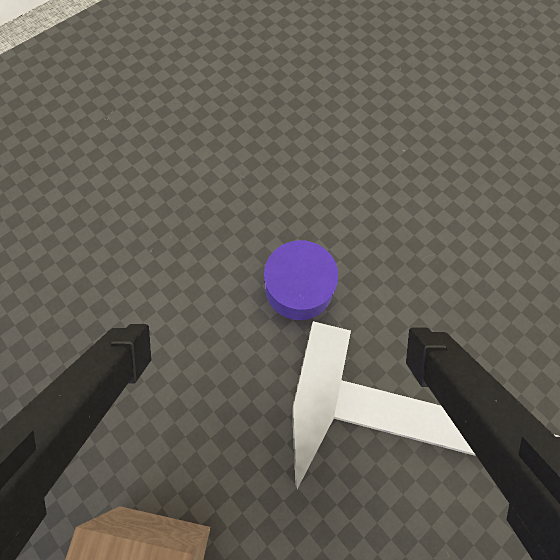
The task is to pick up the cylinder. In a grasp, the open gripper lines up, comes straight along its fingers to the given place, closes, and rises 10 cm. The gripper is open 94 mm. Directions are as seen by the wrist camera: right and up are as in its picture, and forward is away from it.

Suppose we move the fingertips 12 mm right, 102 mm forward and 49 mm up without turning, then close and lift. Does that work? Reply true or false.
false
